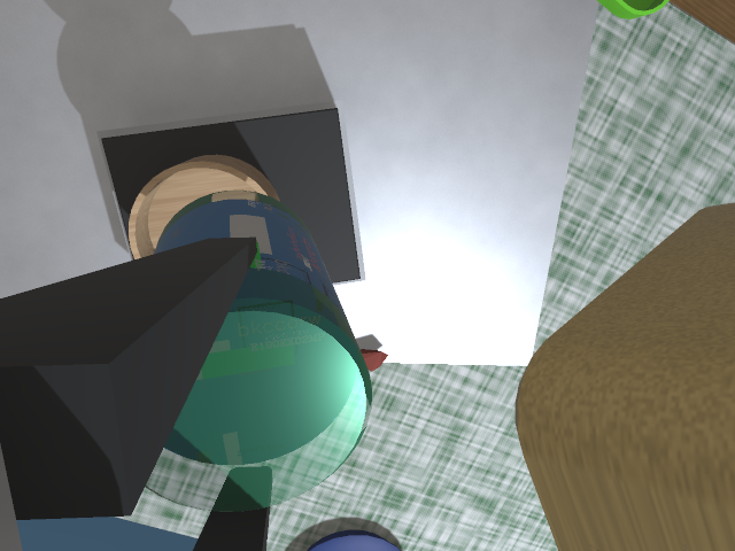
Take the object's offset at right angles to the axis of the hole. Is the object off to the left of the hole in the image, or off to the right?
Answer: It's off to the right.

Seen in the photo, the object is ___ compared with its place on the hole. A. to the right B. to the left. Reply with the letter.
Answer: A

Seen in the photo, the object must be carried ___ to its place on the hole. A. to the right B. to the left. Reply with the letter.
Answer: B

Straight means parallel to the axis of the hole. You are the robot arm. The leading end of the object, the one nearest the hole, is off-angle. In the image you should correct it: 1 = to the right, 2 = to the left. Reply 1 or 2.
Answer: 1

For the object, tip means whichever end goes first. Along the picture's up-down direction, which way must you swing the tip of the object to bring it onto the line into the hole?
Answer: Downward

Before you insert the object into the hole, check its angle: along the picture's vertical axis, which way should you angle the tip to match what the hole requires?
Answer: Down
